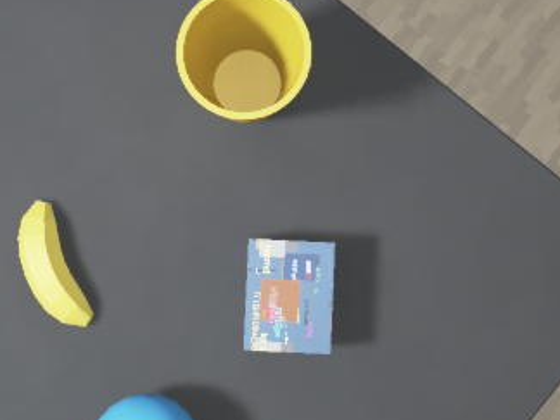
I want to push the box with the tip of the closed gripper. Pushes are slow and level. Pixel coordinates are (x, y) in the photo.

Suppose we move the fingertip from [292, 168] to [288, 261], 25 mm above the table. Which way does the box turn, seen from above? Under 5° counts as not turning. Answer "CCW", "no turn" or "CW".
no turn
